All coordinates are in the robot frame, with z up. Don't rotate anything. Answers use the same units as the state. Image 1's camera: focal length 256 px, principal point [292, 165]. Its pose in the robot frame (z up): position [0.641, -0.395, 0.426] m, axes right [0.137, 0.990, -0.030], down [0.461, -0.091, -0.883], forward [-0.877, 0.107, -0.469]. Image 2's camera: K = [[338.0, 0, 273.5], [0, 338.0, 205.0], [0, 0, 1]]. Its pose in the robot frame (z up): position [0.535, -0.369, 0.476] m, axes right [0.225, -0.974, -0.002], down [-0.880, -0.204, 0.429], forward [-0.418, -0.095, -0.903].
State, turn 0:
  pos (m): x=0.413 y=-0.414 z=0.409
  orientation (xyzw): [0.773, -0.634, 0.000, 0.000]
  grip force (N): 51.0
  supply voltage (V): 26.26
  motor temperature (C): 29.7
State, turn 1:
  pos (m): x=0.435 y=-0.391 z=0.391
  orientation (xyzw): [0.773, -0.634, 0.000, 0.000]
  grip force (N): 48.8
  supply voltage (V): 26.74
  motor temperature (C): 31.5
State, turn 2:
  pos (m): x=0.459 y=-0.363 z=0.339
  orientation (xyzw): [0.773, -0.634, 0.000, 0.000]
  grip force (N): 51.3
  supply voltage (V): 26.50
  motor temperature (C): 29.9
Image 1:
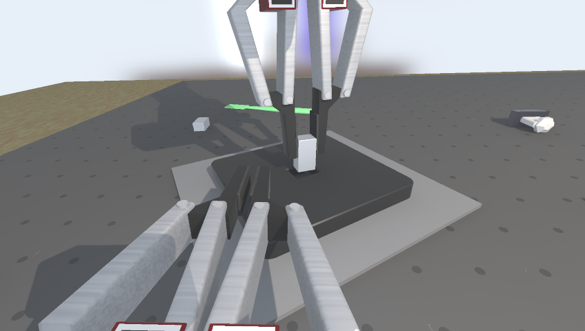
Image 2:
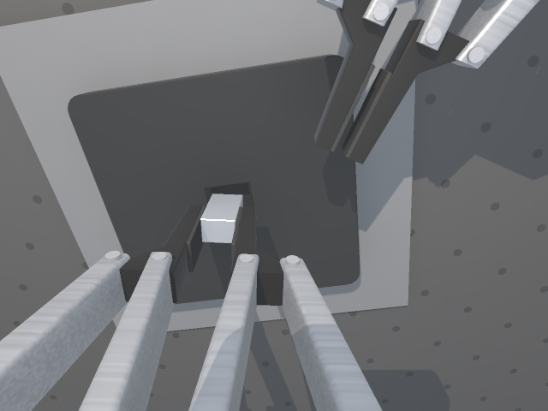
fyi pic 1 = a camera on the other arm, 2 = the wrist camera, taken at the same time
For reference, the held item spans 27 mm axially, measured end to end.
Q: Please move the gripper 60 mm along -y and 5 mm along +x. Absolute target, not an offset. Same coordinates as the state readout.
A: x=0.464 y=-0.423 z=0.339
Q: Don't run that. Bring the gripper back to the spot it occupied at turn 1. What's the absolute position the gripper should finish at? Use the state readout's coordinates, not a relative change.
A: x=0.435 y=-0.391 z=0.391
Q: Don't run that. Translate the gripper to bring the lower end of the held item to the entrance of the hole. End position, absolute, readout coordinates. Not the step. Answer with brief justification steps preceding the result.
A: Now at x=0.459 y=-0.363 z=0.339
Move by x=0.000 y=-0.001 z=-0.002
x: 0.459 + 0.000 = 0.459
y: -0.363 - 0.001 = -0.364
z: 0.339 - 0.002 = 0.337
So: x=0.459 y=-0.364 z=0.337
